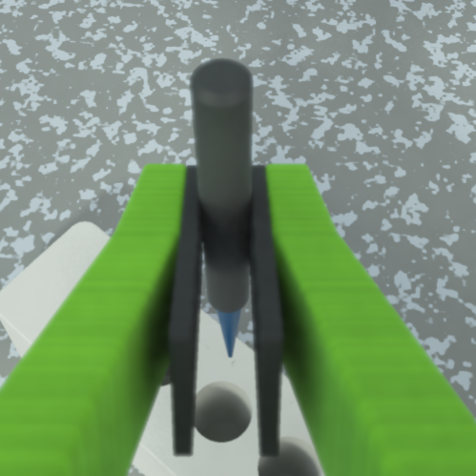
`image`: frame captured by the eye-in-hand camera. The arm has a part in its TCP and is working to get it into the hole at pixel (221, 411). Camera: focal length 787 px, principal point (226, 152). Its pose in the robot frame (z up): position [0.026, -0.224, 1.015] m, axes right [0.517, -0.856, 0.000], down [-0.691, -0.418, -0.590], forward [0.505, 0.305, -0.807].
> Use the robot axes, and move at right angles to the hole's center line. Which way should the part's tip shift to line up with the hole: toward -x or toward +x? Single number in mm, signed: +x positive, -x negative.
-7.4
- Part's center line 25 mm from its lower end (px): (228, 304)
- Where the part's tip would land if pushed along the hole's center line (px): (230, 375)
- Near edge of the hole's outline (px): (221, 442)
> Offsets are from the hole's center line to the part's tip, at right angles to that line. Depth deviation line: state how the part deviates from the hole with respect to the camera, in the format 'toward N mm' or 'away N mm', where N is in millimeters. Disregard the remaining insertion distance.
away 7.6 mm
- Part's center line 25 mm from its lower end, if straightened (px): (230, 301)
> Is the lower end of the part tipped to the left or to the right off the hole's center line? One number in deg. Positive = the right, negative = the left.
+1
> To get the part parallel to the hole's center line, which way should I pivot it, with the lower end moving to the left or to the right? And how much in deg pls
1° left
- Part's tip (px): (230, 355)
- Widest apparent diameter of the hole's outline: 62 px
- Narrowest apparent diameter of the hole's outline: 61 px
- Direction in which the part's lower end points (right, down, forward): [0.02, 0.57, 0.82]
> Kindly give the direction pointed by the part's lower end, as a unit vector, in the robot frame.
[0.02, 0.00, -1.00]
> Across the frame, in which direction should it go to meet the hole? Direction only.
left
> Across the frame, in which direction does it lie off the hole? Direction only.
right
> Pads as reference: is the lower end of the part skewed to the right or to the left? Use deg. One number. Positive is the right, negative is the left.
+1
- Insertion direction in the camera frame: [0.00, 0.59, 0.81]
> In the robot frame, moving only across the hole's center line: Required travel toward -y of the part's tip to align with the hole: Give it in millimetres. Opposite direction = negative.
+2.4
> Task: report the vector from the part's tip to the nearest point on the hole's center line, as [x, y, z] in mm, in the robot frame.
[-7.4, -2.4, 0.0]
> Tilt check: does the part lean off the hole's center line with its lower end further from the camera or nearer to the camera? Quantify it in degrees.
1° further
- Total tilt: 1°
